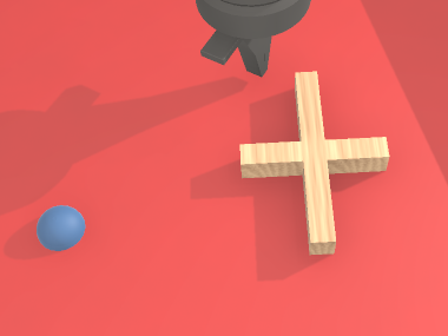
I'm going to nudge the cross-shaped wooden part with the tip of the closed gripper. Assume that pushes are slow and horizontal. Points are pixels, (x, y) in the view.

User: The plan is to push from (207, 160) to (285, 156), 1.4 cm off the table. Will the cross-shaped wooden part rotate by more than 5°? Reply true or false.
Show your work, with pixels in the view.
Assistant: In the view, it goes mostly right.
The center of mass is at (313, 157).
The push's line passes through the center of mass.
Pushing right, through the center of mass, slides it with almost no turn.
Answer: false
